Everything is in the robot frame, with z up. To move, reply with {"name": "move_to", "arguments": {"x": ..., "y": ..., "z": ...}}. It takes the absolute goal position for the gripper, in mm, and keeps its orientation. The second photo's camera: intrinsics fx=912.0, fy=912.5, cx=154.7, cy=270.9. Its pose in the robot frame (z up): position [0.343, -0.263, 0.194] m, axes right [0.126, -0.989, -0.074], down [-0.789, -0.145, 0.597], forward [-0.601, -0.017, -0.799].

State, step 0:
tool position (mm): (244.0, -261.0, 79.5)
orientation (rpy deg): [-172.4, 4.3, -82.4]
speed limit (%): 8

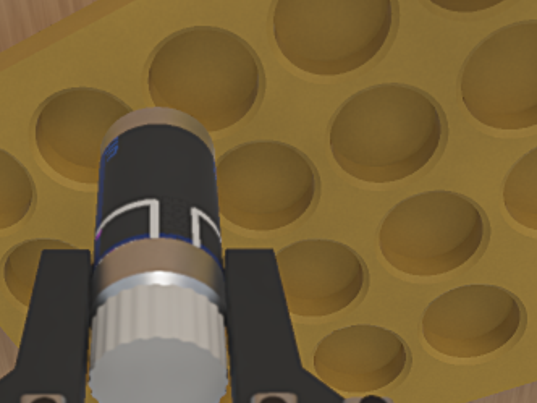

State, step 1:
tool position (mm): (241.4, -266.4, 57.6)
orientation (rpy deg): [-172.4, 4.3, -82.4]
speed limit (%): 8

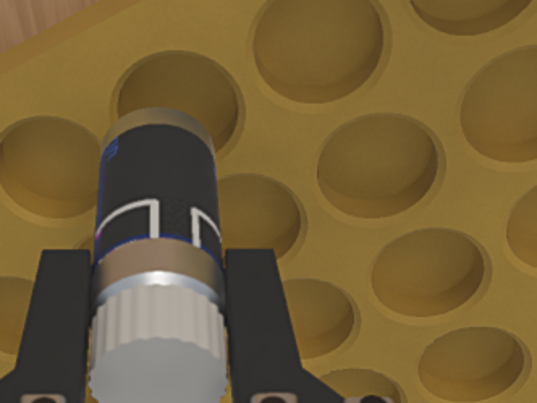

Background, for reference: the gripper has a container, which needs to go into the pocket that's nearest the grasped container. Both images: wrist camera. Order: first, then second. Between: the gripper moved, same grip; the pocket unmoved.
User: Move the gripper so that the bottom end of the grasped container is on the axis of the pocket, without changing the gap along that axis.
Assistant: {"name": "move_to", "arguments": {"x": 248.7, "y": -269.6, "z": 57.6}}
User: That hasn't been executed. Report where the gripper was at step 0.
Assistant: (244.0, -261.0, 79.5)
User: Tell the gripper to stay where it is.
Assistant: {"name": "move_to", "arguments": {"x": 241.4, "y": -266.4, "z": 57.6}}
